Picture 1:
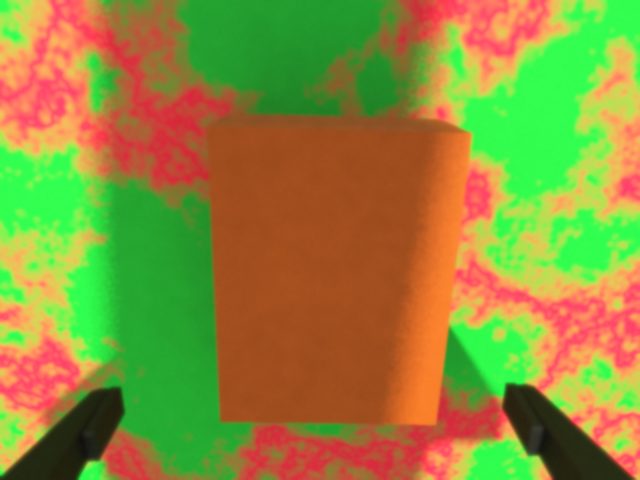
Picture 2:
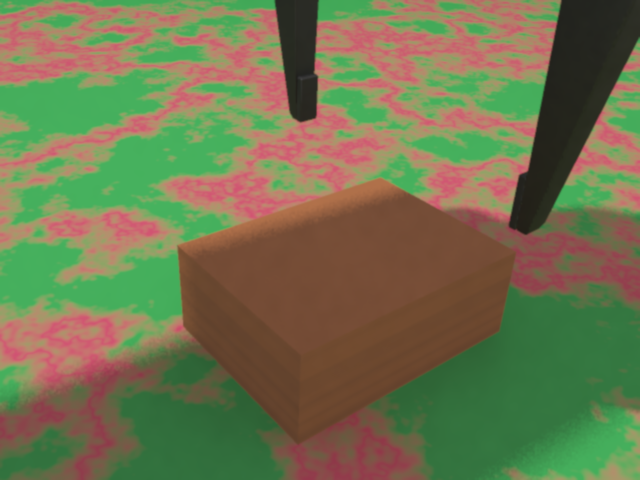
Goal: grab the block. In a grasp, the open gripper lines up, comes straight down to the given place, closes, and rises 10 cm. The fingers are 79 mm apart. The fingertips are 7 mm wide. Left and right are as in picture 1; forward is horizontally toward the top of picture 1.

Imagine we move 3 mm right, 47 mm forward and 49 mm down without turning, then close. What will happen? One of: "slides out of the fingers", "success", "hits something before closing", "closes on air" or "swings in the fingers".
success

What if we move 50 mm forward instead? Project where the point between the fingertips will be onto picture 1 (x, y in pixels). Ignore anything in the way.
(313, 158)
